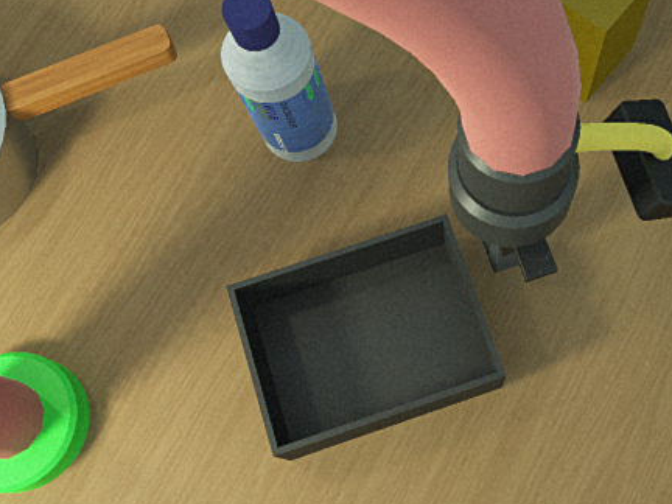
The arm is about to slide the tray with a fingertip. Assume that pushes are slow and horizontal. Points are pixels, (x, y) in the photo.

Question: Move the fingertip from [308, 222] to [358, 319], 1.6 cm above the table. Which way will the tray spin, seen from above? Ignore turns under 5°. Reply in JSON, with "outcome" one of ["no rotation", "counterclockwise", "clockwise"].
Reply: {"outcome": "no rotation"}
